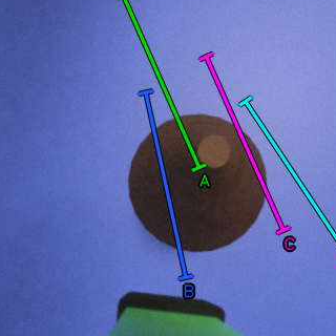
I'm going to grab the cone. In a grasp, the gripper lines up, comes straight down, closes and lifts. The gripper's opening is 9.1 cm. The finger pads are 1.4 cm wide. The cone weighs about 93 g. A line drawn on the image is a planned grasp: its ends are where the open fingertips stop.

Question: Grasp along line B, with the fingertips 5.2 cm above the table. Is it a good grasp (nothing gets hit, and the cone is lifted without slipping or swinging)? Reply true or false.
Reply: false
